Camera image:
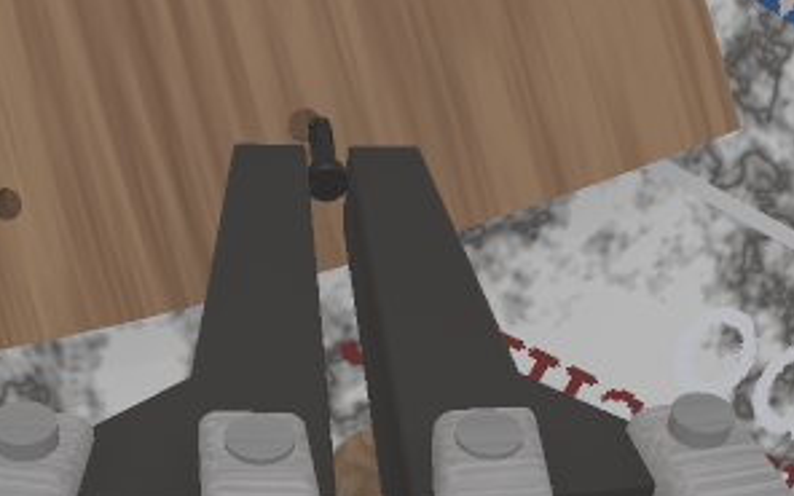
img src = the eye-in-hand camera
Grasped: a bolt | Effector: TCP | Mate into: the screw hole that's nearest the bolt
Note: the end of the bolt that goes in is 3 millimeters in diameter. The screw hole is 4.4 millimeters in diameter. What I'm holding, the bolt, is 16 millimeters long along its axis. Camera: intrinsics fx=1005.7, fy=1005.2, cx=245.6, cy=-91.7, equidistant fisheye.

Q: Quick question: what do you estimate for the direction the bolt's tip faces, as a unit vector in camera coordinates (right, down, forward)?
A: [0.02, -0.19, 0.98]
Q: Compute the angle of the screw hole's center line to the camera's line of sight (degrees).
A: 3°
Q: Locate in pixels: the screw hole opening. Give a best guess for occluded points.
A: (305, 125)
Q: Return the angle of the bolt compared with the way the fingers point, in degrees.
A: 0°
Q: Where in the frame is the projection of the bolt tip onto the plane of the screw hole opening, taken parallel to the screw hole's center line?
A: (318, 125)
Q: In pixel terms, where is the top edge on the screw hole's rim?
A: (304, 108)
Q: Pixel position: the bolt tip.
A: (319, 126)
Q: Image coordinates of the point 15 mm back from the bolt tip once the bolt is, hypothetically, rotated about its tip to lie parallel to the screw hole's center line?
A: (325, 133)
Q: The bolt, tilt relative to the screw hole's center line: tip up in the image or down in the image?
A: Up
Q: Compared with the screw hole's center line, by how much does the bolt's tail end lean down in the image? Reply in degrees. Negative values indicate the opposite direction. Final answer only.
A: +21
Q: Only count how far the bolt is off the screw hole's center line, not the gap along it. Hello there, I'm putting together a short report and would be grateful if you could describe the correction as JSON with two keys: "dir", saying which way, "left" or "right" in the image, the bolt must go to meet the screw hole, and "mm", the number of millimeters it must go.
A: {"dir": "left", "mm": 1.7}
